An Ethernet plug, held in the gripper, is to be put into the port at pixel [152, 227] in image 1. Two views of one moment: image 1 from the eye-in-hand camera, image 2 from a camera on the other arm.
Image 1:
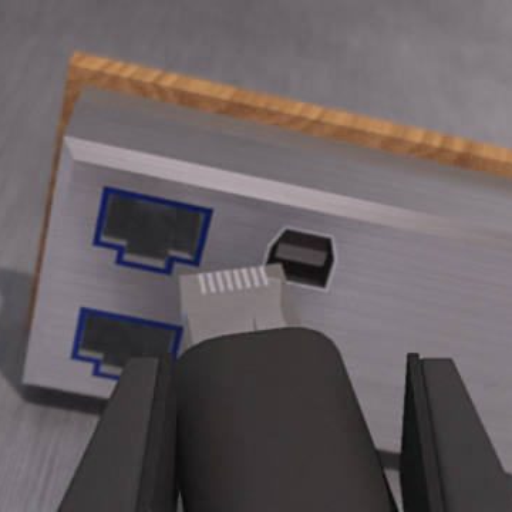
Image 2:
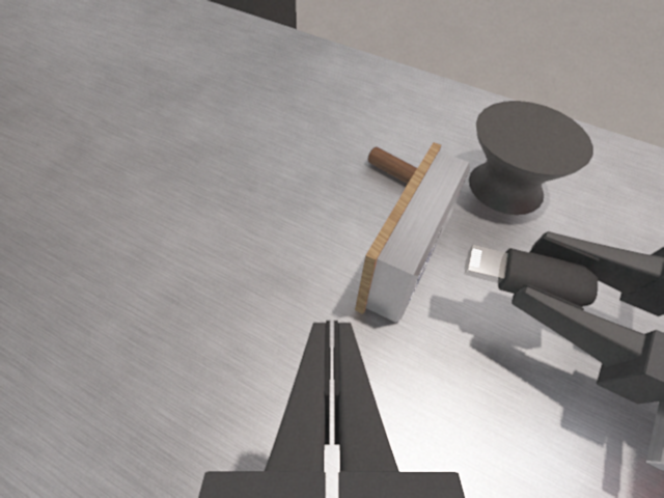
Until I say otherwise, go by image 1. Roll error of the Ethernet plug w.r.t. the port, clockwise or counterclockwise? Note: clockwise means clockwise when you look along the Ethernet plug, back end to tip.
counterclockwise
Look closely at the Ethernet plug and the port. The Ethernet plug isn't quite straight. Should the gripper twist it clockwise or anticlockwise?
clockwise
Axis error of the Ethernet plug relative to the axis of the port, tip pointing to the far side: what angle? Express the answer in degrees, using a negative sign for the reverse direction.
-1.1
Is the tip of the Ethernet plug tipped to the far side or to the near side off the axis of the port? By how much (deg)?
near side, 1.1 deg
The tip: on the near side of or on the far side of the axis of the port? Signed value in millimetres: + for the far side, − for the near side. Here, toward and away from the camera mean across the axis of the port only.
-2.7
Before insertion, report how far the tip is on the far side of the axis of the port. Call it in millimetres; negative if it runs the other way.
-2.7
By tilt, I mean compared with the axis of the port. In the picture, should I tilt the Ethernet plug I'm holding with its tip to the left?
No
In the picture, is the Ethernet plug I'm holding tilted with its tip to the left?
Yes
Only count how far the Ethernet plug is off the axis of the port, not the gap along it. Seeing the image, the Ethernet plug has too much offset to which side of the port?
The right
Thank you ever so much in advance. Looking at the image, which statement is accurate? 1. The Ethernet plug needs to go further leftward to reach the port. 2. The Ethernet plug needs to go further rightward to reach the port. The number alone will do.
1
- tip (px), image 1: (230, 291)
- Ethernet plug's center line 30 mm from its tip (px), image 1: (282, 488)
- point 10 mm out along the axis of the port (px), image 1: (143, 271)
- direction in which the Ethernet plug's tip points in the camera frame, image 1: [-0.20, -0.52, 0.83]
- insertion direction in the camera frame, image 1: [0.00, -0.48, 0.88]
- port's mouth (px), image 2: (423, 266)
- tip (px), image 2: (468, 259)
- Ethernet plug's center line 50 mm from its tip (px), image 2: (589, 290)
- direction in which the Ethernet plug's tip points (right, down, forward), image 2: [-0.96, -0.25, 0.12]
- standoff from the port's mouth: 15.6 mm
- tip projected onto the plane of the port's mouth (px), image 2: (433, 245)
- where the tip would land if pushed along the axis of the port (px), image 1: (235, 220)
